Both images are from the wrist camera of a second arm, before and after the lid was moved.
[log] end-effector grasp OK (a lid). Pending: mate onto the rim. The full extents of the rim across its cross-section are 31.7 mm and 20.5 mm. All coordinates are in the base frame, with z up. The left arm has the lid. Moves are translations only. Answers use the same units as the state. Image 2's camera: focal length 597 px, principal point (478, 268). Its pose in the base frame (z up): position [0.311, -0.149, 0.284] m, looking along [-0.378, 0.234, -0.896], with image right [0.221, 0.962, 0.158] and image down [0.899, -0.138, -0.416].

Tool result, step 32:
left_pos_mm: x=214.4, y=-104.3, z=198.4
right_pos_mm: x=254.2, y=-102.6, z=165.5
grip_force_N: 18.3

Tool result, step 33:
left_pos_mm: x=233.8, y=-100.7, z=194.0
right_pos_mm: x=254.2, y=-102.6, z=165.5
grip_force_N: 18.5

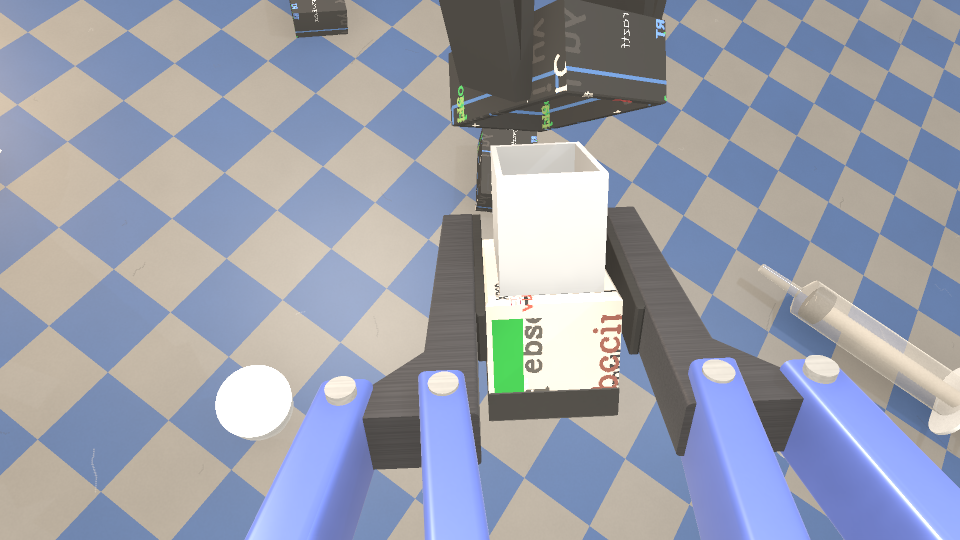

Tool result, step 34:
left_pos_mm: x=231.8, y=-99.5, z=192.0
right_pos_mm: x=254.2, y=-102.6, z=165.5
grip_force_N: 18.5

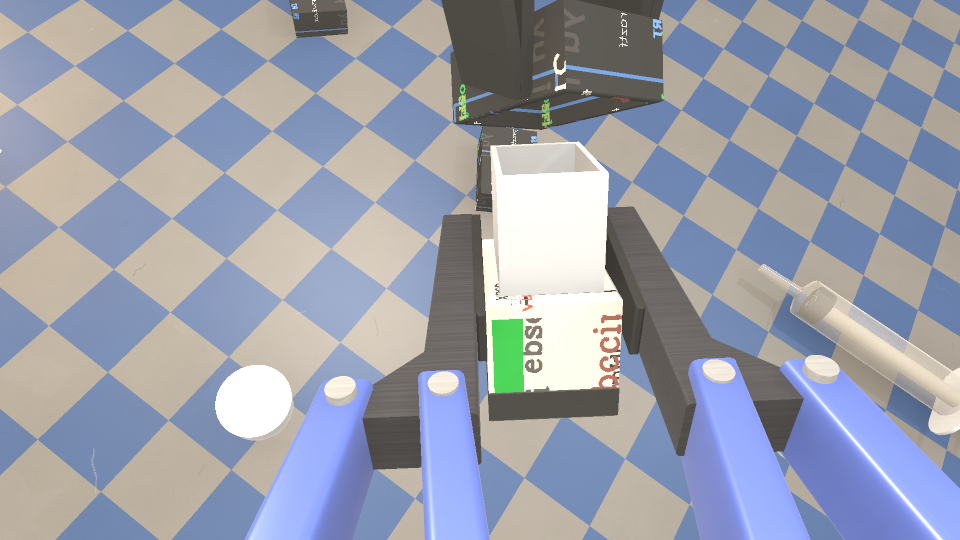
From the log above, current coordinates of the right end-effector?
x=254.2, y=-102.6, z=165.5
